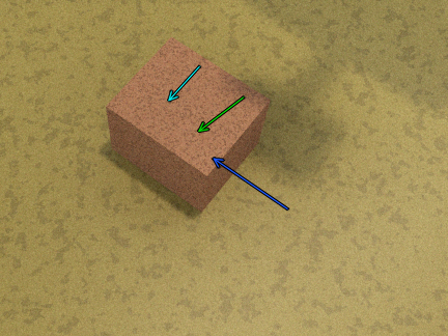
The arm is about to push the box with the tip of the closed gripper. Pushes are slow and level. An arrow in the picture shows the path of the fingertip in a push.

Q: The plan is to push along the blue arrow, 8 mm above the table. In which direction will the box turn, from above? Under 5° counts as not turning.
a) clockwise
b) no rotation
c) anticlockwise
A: b
